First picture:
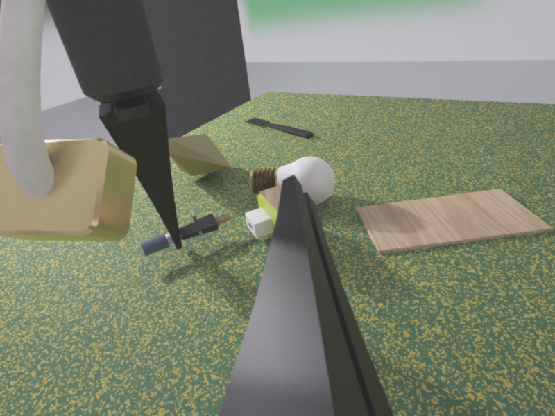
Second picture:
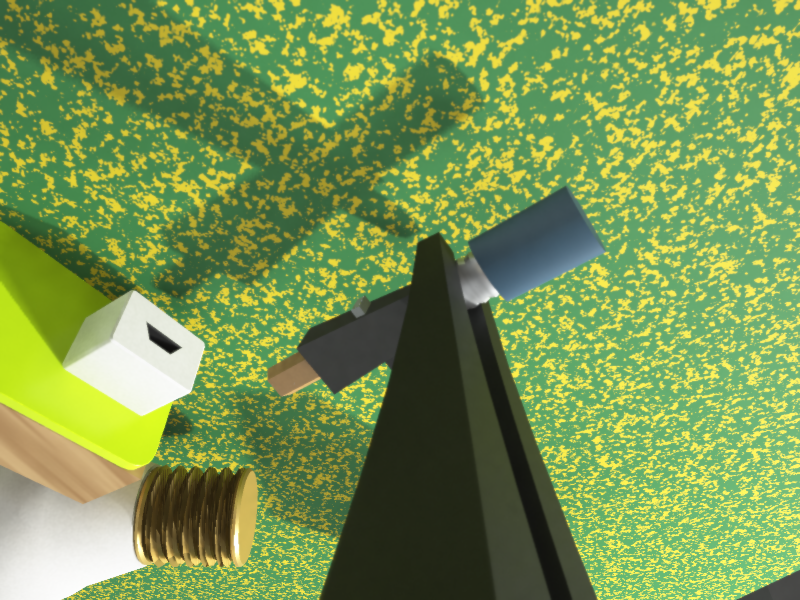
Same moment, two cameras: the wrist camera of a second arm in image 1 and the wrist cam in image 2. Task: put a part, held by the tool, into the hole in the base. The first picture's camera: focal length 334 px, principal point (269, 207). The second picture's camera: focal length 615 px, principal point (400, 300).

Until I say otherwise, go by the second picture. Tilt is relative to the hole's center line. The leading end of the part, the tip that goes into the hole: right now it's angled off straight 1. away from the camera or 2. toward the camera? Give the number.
1

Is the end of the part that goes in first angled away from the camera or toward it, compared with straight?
away

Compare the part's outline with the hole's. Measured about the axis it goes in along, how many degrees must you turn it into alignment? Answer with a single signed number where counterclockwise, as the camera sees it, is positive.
+19.8 degrees

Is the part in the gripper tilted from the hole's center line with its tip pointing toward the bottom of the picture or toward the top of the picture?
Down

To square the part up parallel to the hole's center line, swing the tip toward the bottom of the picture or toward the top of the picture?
Up

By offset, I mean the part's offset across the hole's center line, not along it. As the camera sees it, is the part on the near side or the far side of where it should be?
the far side
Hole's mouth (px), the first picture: (250, 225)
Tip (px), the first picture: (230, 215)
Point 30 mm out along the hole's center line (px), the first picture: (216, 238)
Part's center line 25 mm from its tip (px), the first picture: (203, 225)
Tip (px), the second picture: (276, 385)
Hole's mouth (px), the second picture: (162, 340)
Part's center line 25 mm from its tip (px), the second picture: (360, 340)
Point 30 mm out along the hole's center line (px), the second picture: (270, 282)
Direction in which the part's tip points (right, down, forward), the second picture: [-0.79, 0.44, 0.43]
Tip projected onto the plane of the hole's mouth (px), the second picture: (245, 399)
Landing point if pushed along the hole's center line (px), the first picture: (240, 212)

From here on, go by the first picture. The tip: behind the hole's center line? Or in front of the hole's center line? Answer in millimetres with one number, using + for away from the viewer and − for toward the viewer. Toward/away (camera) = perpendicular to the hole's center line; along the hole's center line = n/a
20.3
